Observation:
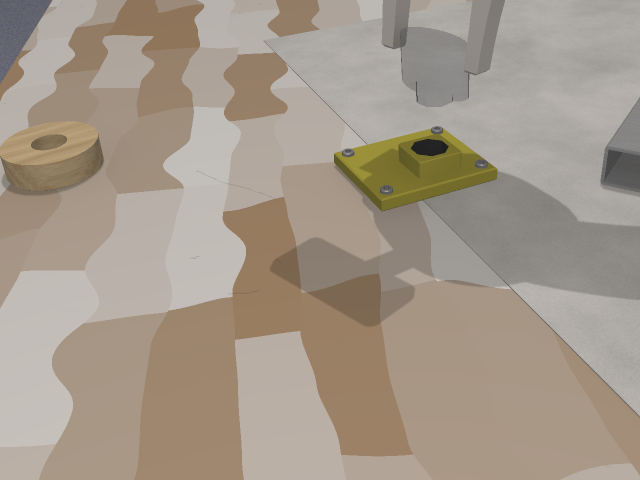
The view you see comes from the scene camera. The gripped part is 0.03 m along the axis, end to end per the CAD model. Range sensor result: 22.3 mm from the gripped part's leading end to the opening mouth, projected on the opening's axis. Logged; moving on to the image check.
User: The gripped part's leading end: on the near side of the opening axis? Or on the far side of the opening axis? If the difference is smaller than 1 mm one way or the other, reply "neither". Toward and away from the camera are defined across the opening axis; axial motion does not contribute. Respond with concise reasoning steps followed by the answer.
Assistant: Bottom at [434, 99], opening at [429, 147]
Gap along the axis ≈ 22.3 mm
Pushed straight in, it lands at [434, 142]
Its miss has a component of 4.7 px to the far side
Scale that way ≈ 0.96 px/mm
Offset = 4.7 / 0.96 = 4.9 mm
=> Far side
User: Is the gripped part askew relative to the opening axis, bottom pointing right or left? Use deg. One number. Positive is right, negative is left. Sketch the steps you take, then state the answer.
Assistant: Bottom at [434, 99]
20 mm back along its center line: [434, 59]
If it were straight, that would be at [435, 58]
The difference has a component of 1.5 px left
At about 2.24 px/mm, that's 1.5 / 2.24 = 0.7 mm
Its back end leans asin(0.7 / 20) = 2° that way, so its bottom points right
=> +2
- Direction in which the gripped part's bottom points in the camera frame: [0.10, 0.82, 0.56]
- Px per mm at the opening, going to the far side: 1.0
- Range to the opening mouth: 40.1 cm
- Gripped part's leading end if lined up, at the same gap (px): [430, 104]
